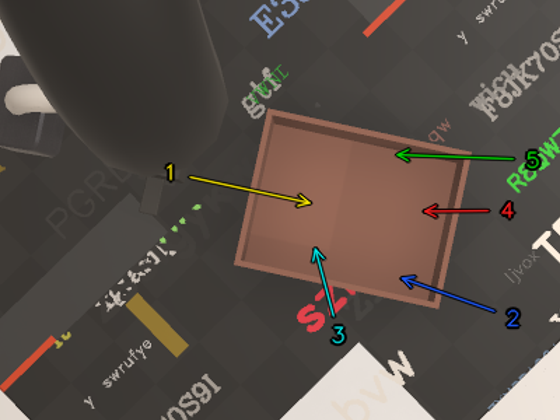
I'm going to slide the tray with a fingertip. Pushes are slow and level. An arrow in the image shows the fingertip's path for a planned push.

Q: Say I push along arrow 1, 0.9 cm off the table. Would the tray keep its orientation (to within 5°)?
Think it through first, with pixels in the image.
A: The push goes from (189, 177) to (309, 202).
In the image, it goes mostly right.
The center of mass is at (351, 211).
The push's line passes through the center of mass.
Pushing right, through the center of mass, slides it with almost no turn.
Answer: Yes
